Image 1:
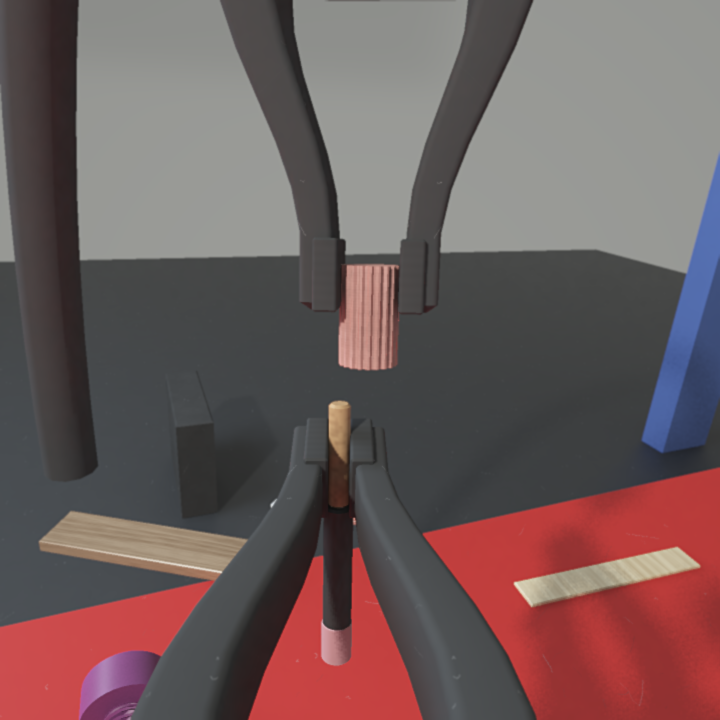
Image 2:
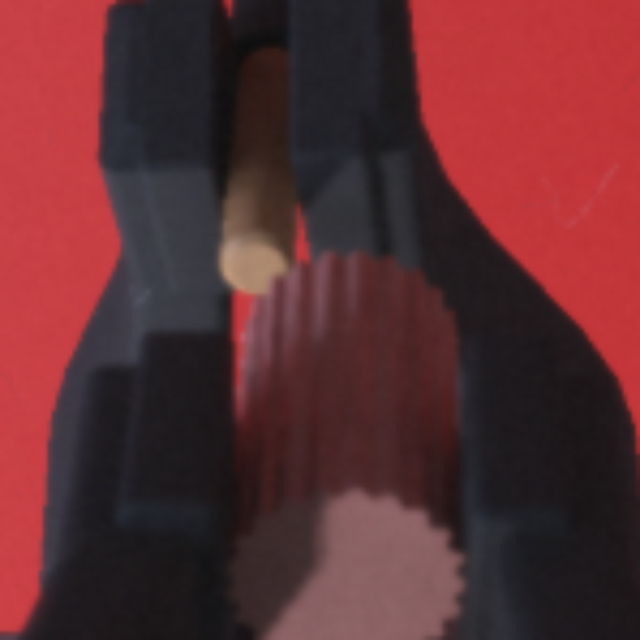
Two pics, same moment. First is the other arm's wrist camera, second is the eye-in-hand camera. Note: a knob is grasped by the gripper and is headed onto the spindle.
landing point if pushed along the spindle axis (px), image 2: (351, 252)
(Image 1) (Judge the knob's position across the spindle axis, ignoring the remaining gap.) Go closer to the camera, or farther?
Closer.
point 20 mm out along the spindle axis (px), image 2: (244, 449)
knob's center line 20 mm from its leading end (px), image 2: (346, 537)
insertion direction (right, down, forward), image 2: [-0.01, -0.54, 0.84]
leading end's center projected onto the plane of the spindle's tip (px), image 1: (367, 402)
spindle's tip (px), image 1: (339, 403)
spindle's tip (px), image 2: (258, 268)
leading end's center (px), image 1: (368, 363)
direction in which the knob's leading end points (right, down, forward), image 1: [-0.02, 0.98, 0.20]
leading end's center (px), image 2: (350, 337)
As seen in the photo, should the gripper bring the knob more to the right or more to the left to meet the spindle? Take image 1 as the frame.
It should bring it more to the left.
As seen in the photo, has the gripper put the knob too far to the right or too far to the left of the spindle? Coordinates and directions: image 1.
It has put it too far to the right.
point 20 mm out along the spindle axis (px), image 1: (341, 323)
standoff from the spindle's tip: 10.0 mm
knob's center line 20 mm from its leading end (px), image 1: (369, 281)
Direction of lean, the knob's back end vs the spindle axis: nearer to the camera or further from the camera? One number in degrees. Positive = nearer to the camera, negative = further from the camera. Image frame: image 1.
0
